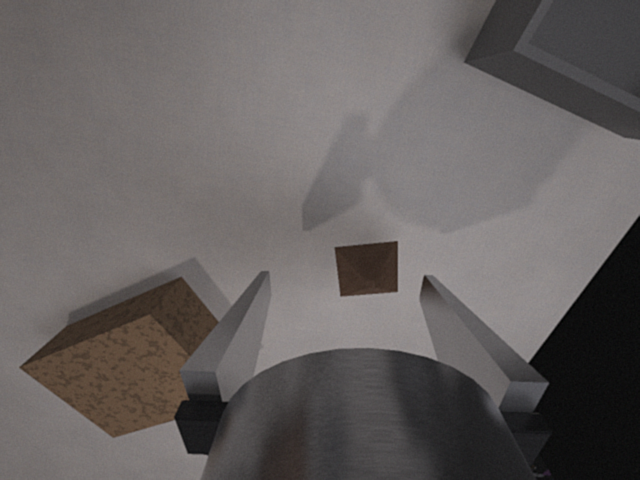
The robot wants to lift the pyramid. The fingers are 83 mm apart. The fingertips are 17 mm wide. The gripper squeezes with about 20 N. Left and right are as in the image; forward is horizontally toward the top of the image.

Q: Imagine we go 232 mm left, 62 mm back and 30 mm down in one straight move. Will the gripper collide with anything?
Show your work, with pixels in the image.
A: Path of the gripper's tip: [345, 284] to [38, 321]
Height above the table: 44 mm to 14 mm
After 76 mm, a finger hits the box at [151, 315].
Answer: Yes.
